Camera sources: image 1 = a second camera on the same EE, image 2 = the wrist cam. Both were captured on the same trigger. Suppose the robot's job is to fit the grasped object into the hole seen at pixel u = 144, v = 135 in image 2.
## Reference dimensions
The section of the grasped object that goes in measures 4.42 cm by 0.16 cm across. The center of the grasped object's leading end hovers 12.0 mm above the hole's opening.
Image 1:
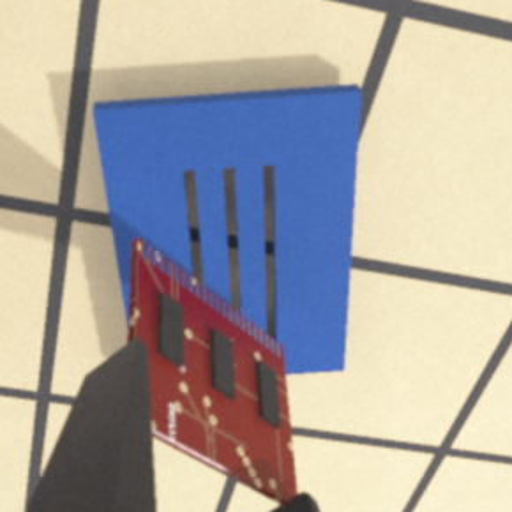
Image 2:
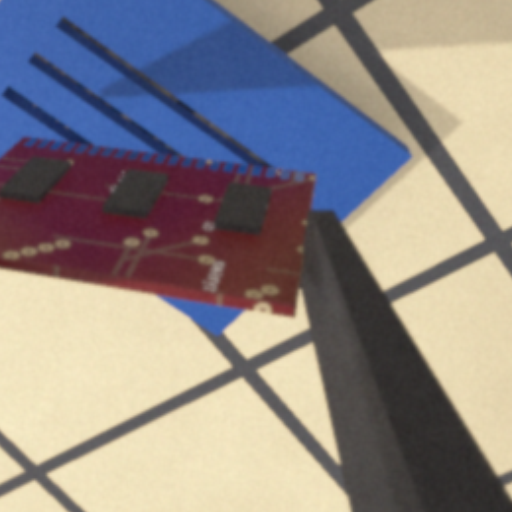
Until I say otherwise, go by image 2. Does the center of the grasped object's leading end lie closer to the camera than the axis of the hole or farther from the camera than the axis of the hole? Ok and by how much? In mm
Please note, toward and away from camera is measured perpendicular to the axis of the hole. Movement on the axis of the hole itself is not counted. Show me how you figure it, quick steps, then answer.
Image 2: leading end at (164, 158), hole at (144, 135)
Image 1: leading end at (213, 297), hole at (233, 265)
Let g be the gap along the axis, d the offset away from image 2's camera, and s the offset to the right in image 2
s ≈ 3.3 mm
In image 2 it looks 3.1 mm out along the axis: 0.49 g + 0.87 d - 0.02 s = 3.1
In image 1 it looks 5.8 mm out along the axis: 0.56 g - 0.44 d - 0.7 s = 5.8
Solving: g = 12.0 mm, d = -3.1 mm
So: 3.1 mm closer

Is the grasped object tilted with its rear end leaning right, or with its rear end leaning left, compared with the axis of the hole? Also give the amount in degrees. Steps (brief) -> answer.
Leading end at (164, 158)
30 mm back along its center line: (108, 247)
If it were straight, that would be at (157, 288)
The difference has a component of 51.3 px left
At about 8.55 px/mm, that's 51.3 / 8.55 = 6.0 mm
Its rear end leans asin(6.0 / 30) = 12° that way, so its leading end points right
So: 12 degrees left

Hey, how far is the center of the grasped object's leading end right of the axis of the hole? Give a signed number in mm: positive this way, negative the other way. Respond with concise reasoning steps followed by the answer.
Leading end at (164, 158), hole at (144, 135)
Gap along the axis ≈ 12.0 mm
Pushed straight in, it lands at (166, 120)
Its miss has a component of 20.7 px right
Scale that way ≈ 6.2 px/mm
Offset = 20.7 / 6.2 = 3.3 mm
So: 3.3

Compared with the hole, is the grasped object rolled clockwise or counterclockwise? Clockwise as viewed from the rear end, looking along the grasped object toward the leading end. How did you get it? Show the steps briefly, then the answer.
Across its leading end, its midline runs from (26, 141) to (313, 177)
Matched to the hole, that would run from (53, 62) to (275, 255)
So it's rolled about 37° counterclockwise
So: counterclockwise

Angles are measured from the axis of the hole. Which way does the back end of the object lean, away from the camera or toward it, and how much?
Toward the camera, 9 degrees.

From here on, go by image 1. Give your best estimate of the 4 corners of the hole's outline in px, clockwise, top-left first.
(223, 168), (234, 167), (242, 347), (233, 348)

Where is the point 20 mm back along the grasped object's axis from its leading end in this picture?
(217, 382)

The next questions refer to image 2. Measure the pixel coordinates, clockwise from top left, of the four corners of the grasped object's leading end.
(26, 136), (314, 172), (313, 182), (26, 145)

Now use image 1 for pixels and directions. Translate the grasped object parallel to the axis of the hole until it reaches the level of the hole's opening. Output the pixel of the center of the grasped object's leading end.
(212, 263)
